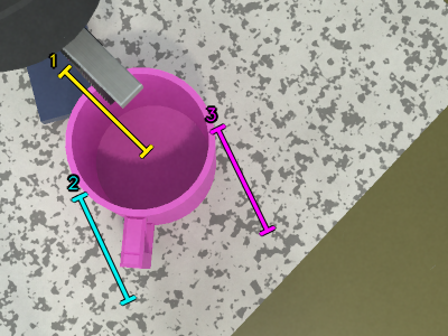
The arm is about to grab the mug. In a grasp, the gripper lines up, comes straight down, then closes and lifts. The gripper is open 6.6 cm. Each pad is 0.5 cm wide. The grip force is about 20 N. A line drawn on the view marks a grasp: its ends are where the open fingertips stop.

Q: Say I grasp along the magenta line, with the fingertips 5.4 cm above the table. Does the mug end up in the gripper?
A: No.
